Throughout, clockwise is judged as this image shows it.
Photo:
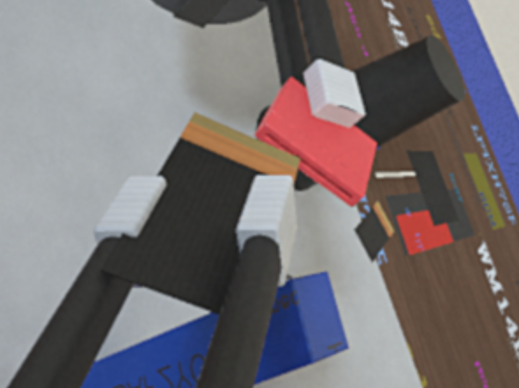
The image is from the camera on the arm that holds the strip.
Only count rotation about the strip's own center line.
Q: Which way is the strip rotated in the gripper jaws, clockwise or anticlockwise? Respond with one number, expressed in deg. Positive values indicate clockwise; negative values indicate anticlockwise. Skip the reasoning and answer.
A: 29.2
